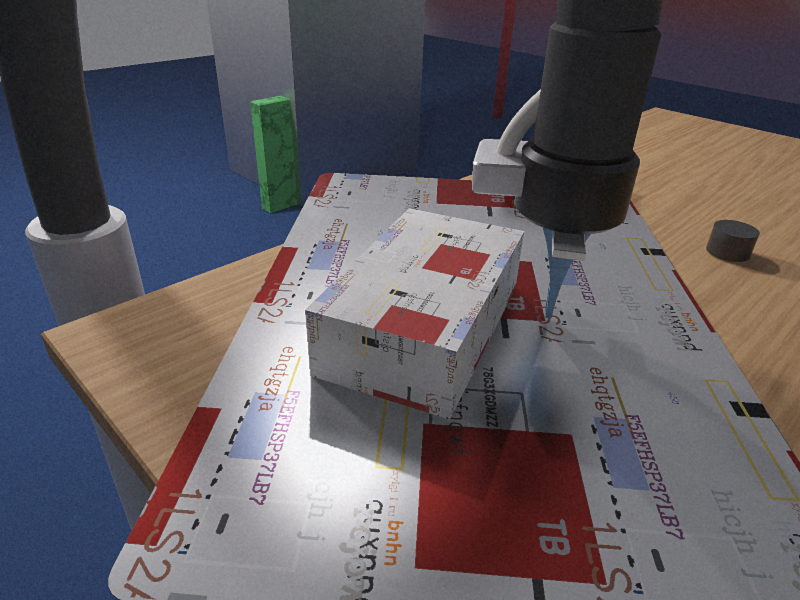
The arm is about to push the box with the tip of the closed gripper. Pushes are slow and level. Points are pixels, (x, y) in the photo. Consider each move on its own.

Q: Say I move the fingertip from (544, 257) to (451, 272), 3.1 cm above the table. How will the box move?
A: It slides, and turns counterclockwise by about 20° (seen from above).

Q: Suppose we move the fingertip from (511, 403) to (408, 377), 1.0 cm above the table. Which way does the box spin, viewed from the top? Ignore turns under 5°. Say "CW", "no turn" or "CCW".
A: CW

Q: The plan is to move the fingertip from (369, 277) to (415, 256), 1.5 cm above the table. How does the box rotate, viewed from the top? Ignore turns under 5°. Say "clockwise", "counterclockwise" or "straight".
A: clockwise

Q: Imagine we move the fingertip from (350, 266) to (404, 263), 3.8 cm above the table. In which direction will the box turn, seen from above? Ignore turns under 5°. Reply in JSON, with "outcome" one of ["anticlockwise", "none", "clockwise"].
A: {"outcome": "clockwise"}

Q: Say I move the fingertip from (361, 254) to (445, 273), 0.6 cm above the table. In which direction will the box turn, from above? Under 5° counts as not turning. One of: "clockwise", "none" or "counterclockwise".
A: clockwise

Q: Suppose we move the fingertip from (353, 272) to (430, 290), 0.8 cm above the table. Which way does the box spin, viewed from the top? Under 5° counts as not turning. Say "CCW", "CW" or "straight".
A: CW
